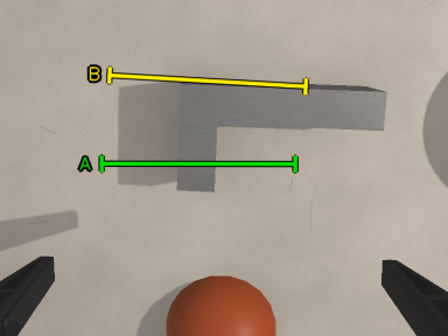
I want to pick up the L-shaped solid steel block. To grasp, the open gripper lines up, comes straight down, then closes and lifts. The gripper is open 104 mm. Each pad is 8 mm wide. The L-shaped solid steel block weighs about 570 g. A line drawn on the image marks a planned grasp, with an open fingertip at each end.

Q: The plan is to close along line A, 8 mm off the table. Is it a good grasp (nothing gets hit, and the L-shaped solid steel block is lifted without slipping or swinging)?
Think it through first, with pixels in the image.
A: Open fingertips: (101, 163) and (295, 164)
Way in: clear.
The fingers overlap it by 22 mm from their tips.
Width at the pads: 18 mm
Once gripped, the pads press on it head-on.
Weight: about 570 g
Center of mass: (256, 115), 41 mm horizontally from the middle of where it's gripped
The pads can hold that.
Answer: Yes.
